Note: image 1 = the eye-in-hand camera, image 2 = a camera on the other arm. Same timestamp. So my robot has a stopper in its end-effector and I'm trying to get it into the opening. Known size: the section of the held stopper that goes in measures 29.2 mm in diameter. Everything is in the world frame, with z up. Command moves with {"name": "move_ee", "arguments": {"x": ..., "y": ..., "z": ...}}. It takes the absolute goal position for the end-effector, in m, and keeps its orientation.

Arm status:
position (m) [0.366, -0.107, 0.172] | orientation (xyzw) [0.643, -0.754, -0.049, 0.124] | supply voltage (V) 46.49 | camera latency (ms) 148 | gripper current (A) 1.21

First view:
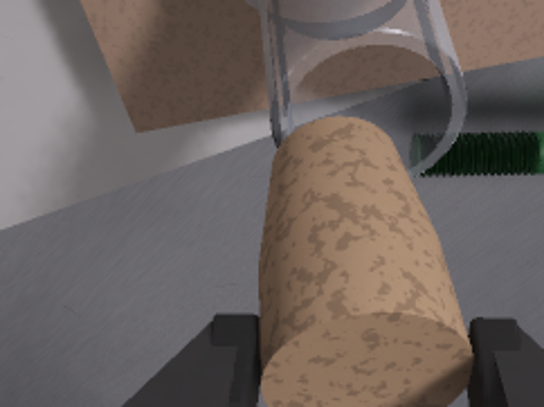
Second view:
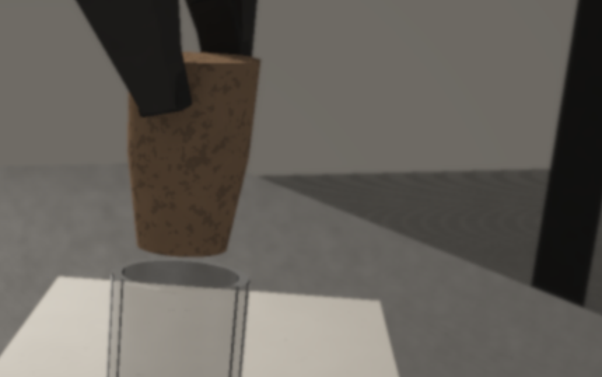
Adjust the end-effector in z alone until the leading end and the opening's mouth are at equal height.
{"name": "move_ee", "arguments": {"x": 0.366, "y": -0.107, "z": 0.163}}
